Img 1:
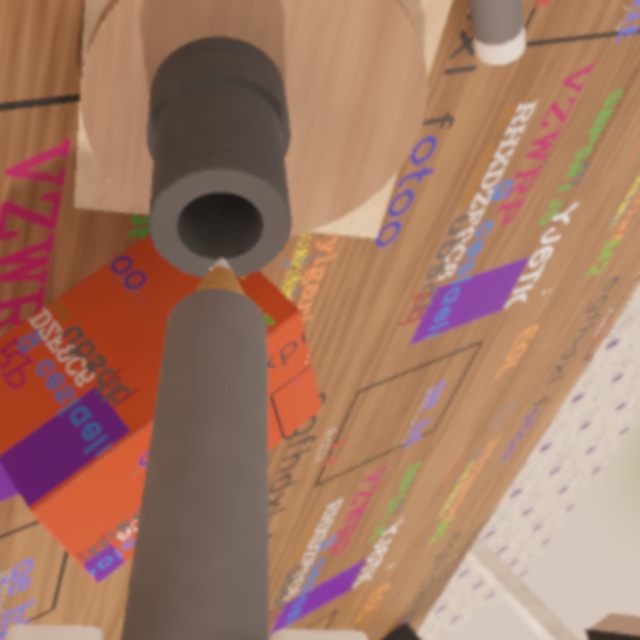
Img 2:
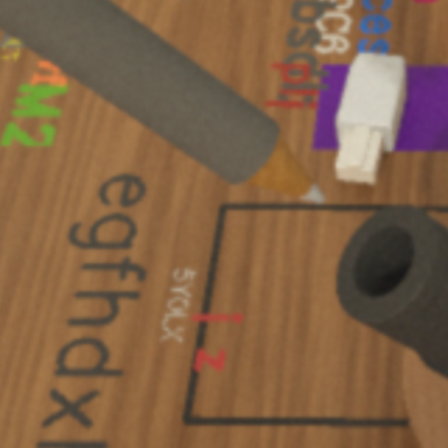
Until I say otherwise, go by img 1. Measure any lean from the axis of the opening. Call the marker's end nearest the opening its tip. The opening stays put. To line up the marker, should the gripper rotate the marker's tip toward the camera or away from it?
Rotate the tip 9° toward the camera.
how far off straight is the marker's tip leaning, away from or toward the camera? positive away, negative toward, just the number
+9°
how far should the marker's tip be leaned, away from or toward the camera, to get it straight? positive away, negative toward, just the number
-9°
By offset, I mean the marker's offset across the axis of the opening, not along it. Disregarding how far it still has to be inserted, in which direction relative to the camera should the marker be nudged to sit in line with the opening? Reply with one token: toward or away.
away
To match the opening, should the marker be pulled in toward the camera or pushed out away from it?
Pushed out
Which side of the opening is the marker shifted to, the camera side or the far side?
The camera side, 7.7 mm.
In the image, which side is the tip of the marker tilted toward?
Right
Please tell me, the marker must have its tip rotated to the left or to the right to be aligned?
To the left.
